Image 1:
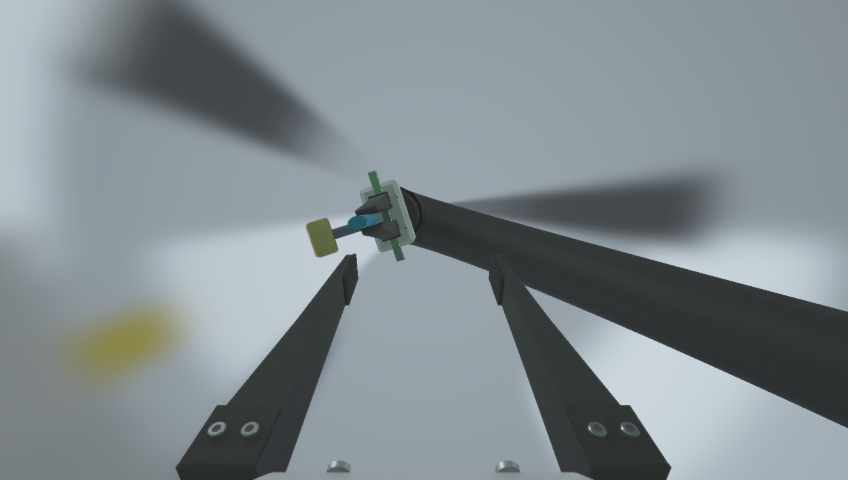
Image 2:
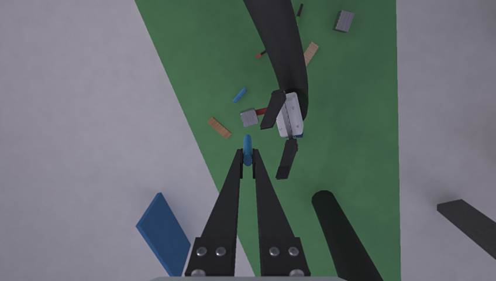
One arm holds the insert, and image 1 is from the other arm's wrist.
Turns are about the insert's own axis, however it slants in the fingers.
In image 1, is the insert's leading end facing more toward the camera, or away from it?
Toward
